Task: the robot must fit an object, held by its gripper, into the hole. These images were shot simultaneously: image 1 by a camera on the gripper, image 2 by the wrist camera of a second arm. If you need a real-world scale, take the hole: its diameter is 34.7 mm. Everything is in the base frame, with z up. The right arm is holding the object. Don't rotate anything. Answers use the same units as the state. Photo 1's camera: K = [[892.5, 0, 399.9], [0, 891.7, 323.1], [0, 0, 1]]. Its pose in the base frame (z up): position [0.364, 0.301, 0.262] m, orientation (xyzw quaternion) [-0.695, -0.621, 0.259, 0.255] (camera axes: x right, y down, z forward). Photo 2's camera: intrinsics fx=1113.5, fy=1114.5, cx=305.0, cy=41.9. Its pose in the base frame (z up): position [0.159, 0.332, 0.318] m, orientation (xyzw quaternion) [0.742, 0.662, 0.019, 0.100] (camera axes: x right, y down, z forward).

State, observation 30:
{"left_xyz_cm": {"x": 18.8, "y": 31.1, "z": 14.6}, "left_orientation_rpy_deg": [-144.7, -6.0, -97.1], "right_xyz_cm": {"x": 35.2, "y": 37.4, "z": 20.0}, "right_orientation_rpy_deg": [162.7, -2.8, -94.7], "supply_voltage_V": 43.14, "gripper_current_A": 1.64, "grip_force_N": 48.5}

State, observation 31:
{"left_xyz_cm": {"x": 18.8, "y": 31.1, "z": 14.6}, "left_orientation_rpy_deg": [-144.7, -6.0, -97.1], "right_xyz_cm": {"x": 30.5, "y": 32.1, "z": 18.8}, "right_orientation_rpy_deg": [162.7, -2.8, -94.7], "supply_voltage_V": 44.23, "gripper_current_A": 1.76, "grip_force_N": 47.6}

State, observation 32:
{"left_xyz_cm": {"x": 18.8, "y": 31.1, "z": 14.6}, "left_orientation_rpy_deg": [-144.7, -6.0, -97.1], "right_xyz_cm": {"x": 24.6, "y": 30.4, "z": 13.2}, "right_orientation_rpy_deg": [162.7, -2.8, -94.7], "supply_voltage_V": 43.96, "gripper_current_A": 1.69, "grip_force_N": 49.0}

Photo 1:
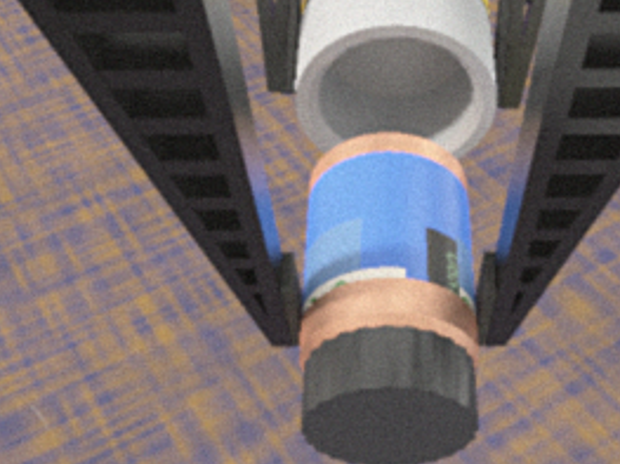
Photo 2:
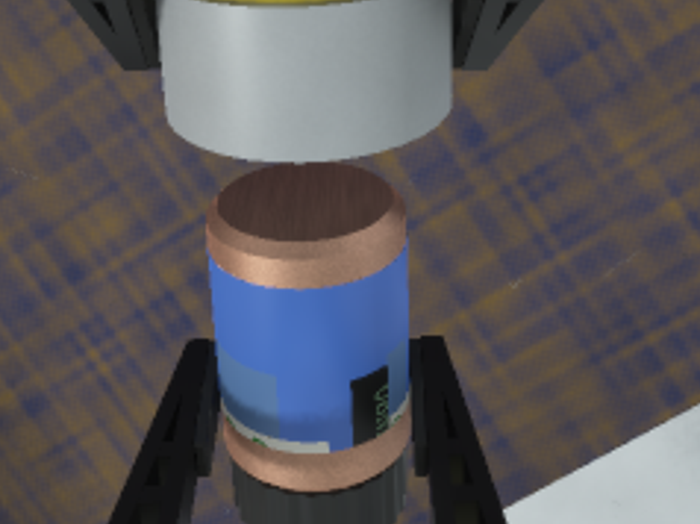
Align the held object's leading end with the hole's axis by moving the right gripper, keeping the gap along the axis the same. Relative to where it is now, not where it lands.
{"x": 0.1, "y": 0.2, "z": 0.3}
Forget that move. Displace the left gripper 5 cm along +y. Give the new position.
{"x": 18.8, "y": 36.1, "z": 14.6}
